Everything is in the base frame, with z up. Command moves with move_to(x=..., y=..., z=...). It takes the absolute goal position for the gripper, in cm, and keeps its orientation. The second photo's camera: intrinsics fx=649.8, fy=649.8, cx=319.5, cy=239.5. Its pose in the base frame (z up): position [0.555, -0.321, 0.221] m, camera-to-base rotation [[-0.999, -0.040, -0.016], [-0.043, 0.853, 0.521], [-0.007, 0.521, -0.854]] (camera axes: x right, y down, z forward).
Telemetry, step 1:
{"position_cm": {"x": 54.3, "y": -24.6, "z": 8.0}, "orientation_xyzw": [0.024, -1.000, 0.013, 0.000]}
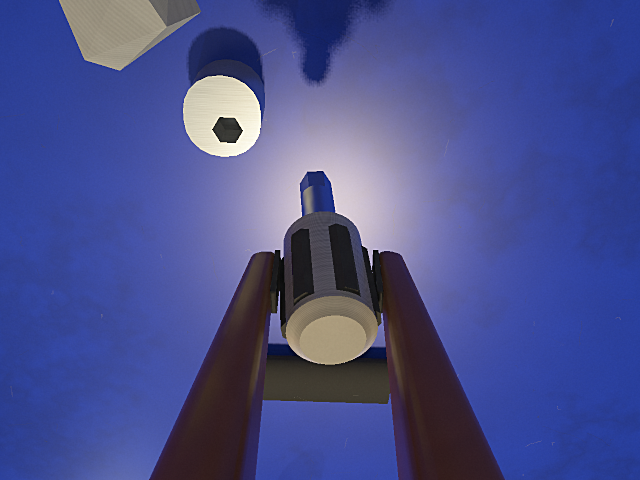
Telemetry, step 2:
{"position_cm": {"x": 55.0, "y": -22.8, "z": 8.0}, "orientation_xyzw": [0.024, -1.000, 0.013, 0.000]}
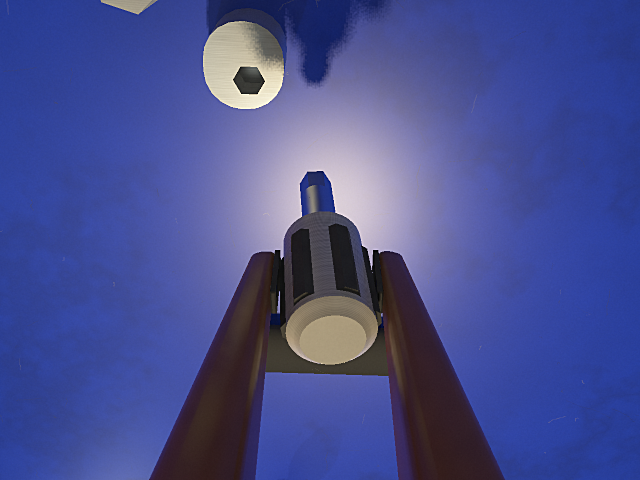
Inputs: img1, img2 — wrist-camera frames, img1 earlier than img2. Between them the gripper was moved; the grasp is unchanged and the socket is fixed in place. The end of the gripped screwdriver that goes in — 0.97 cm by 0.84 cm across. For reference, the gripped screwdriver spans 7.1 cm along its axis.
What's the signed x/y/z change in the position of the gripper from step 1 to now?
{"x": 0.7, "y": 1.8, "z": 0.0}
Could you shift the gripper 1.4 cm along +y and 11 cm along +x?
move_to(x=66.0, y=-21.4, z=8.0)
